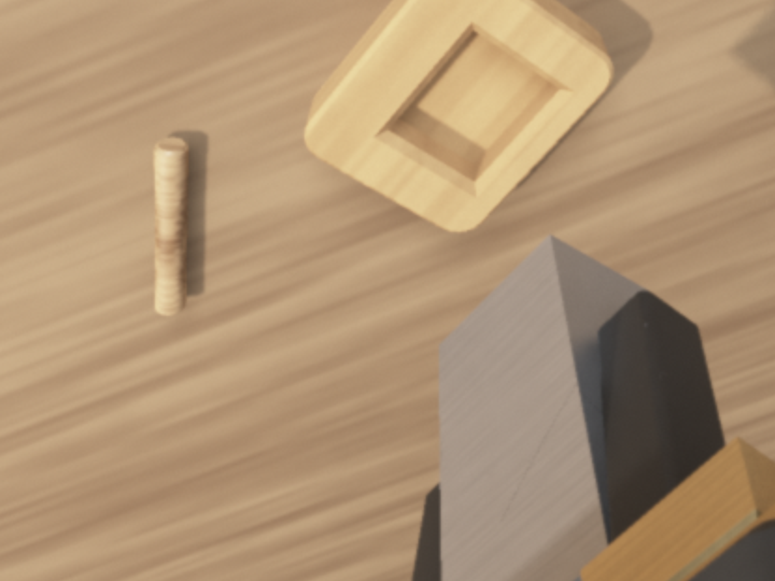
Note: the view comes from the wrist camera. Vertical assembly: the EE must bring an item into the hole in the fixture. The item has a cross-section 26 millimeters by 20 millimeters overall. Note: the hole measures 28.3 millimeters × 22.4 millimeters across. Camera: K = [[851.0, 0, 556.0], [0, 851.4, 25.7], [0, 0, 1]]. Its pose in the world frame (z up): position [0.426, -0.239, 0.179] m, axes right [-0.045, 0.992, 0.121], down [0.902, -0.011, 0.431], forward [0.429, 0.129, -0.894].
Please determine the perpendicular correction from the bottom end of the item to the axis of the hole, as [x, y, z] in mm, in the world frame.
[-3.4, -8.6, 0.0]

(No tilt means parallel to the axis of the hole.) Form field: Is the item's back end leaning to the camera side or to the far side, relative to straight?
The back end leans 2° to the far side.

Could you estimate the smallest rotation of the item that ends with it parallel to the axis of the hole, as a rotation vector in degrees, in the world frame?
[1, -2, 0]

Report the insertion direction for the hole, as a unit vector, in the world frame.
[0.00, 0.00, -1.00]

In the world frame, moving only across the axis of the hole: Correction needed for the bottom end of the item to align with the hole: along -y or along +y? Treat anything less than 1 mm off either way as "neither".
-y

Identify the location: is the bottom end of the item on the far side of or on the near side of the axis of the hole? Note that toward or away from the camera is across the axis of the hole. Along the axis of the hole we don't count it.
Far side

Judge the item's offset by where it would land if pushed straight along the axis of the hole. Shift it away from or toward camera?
Toward

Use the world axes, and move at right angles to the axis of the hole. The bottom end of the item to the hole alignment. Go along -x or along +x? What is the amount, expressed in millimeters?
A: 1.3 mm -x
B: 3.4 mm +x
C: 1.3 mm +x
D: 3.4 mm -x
D

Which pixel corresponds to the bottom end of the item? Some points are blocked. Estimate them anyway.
(544, 316)

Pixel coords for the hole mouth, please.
(474, 114)

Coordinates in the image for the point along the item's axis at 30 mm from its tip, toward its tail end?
(574, 508)

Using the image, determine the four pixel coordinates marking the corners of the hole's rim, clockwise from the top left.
(473, 34), (561, 93), (475, 187), (387, 135)

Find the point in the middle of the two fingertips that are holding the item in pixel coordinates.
(556, 414)

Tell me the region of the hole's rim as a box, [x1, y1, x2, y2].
[387, 34, 561, 187]

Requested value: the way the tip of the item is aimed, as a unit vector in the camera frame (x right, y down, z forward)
[-0.13, -0.47, 0.88]

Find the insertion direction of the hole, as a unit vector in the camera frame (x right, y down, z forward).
[-0.12, -0.43, 0.89]

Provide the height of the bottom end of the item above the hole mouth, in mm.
52.6 mm

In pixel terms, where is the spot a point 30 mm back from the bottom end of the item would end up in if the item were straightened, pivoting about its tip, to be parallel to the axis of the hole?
(572, 502)

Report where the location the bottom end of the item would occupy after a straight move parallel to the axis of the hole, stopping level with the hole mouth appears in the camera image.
(516, 127)

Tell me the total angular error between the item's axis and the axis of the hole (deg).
2 degrees
